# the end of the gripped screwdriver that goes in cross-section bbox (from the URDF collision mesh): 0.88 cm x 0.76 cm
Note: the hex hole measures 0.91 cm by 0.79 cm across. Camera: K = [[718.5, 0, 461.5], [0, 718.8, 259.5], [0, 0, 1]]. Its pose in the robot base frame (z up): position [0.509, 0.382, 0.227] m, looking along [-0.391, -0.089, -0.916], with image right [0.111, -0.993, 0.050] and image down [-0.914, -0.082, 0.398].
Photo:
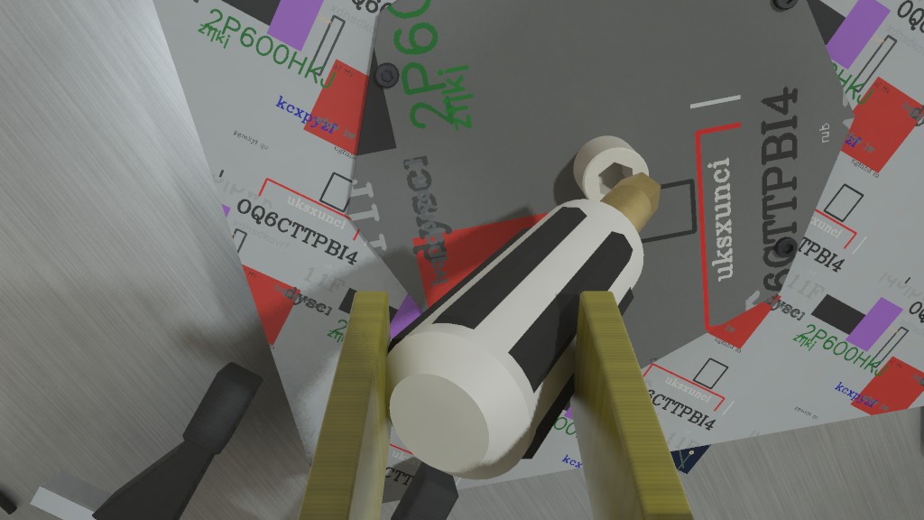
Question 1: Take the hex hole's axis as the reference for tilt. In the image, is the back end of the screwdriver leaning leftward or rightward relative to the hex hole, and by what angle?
Leftward, 29°

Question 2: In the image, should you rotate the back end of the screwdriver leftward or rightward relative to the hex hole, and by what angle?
Rightward, 29°

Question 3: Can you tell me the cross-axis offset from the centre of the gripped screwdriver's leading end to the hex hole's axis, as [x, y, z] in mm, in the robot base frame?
[-5.4, -2.9, 0.0]

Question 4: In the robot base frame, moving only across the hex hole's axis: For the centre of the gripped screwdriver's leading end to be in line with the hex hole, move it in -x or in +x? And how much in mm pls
-x, 5.4 mm

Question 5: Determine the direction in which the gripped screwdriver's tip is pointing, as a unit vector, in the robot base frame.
[0.05, -0.49, -0.87]

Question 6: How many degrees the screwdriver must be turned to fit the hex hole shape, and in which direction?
12° counterclockwise

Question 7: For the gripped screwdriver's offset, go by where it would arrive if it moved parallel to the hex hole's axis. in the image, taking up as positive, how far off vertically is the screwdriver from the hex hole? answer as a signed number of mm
+5.7 mm

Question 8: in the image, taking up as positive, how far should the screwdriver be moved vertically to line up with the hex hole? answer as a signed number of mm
-5.7 mm

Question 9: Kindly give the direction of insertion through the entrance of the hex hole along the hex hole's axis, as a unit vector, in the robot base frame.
[0.00, 0.00, -1.00]

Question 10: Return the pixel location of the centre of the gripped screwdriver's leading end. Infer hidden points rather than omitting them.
(640, 192)

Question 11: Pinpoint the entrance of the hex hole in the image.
(616, 180)

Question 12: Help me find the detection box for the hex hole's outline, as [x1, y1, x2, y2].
[598, 162, 633, 198]

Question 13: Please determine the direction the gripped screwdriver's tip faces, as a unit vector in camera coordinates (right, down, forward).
[0.45, -0.35, 0.82]

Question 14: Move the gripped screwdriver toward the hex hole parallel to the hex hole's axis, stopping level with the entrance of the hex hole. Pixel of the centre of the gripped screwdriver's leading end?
(608, 156)
